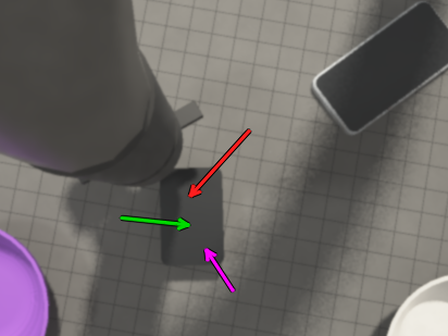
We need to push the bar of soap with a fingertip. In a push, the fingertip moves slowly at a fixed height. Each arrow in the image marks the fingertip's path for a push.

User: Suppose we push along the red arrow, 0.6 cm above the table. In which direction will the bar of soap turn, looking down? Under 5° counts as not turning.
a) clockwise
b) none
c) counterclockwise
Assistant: c
